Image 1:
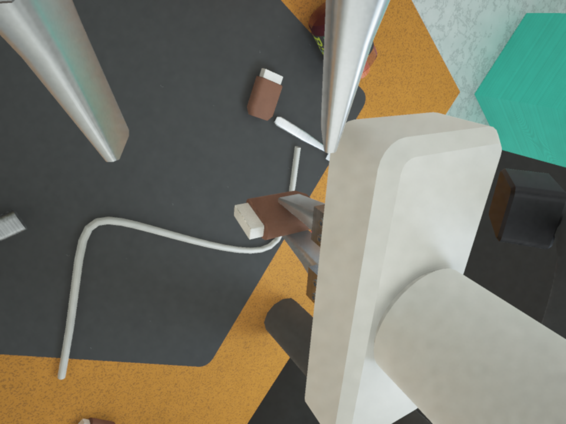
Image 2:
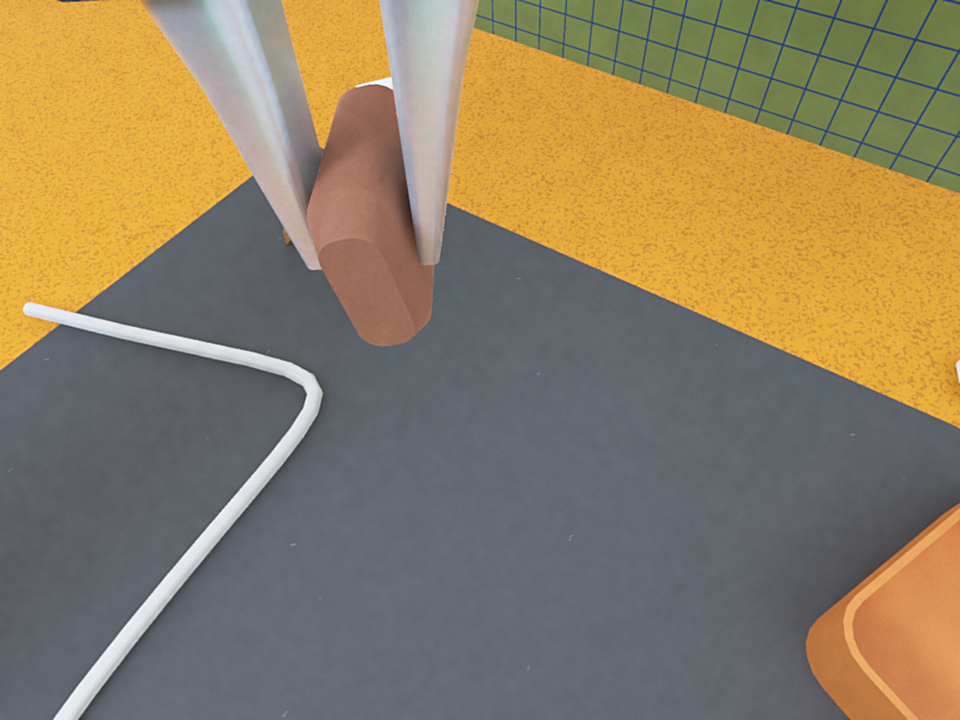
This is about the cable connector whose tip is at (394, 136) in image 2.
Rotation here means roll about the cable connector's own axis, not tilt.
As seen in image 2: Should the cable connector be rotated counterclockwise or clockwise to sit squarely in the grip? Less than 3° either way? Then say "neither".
Clockwise
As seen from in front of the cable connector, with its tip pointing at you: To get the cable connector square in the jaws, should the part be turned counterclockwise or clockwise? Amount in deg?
11° counterclockwise
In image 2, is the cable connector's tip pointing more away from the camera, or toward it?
Away
